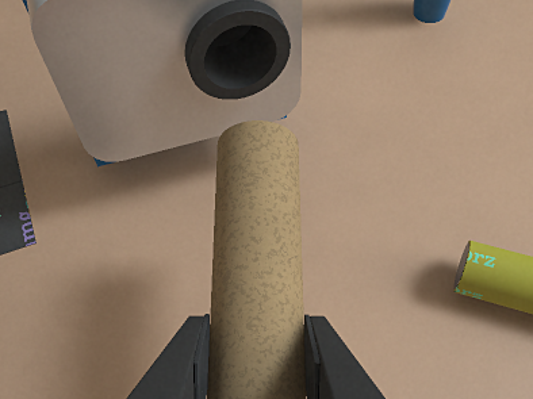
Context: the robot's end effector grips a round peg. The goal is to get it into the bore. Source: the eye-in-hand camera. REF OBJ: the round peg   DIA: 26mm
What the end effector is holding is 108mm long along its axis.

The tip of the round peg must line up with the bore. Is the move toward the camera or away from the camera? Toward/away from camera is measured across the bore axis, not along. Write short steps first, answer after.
Leading end at (258, 147), bore at (240, 58)
Gap along the axis ≈ 38.6 mm
Pushed straight in, it lands at (226, 68)
Its miss has a component of 3.1 px away from the camera
Scale that way ≈ 2.26 px/mm
Offset = 3.1 / 2.26 = 1.4 mm
=> toward
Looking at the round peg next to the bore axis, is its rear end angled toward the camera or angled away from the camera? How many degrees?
1 degree away
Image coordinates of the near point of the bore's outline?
(229, 28)
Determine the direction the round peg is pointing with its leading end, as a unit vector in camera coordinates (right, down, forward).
[0.00, -0.91, 0.42]
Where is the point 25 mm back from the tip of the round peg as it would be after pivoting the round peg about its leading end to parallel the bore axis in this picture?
(282, 207)
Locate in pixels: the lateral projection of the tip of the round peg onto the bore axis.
(274, 137)
